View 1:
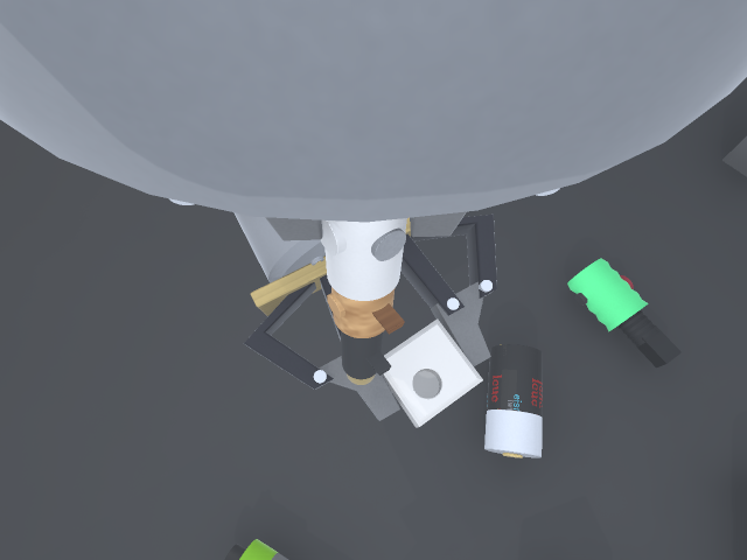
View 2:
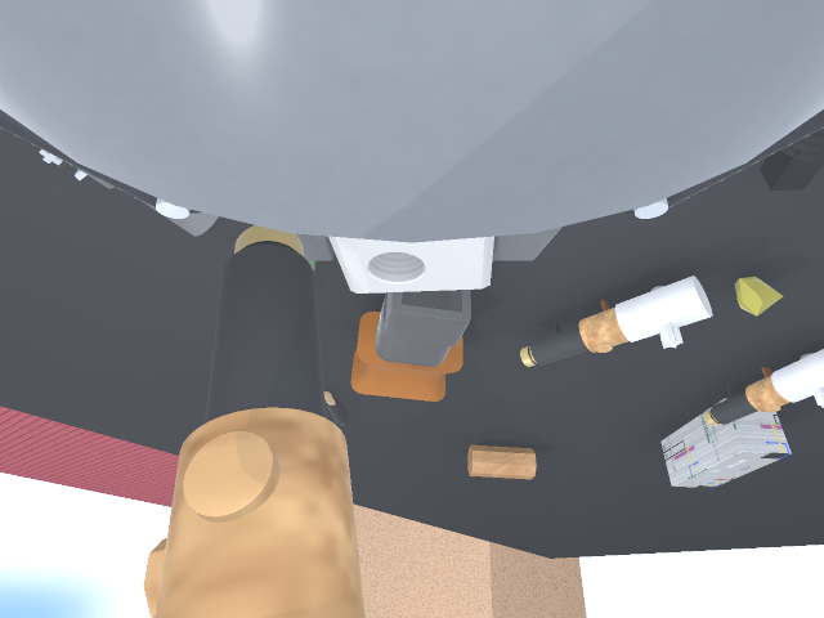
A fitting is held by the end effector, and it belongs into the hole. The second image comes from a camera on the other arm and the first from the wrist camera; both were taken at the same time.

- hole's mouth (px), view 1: x=427, y=383
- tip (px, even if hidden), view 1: x=360, y=372
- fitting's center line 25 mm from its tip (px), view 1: x=361, y=333
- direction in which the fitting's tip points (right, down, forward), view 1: [-0.03, 0.63, 0.77]
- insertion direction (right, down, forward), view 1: [0.00, 0.32, 0.95]
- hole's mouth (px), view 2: x=396, y=269
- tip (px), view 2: x=269, y=249
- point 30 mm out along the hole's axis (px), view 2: x=391, y=431
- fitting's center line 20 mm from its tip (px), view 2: x=268, y=345
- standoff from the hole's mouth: 5.5 mm
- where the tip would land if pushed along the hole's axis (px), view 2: x=274, y=220
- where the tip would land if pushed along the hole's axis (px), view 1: x=361, y=374

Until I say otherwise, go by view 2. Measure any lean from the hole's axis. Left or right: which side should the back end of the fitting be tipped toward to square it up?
Left

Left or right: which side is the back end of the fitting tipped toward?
Right

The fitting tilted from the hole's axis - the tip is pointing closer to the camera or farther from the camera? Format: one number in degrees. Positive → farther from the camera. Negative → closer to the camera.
+19.2

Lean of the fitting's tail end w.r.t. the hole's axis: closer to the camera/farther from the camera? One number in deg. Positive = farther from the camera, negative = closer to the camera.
-19.2

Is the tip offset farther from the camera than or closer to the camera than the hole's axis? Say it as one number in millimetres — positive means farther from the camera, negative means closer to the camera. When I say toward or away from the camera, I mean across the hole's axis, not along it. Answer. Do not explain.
-10.5

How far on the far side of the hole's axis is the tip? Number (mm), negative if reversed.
-10.5
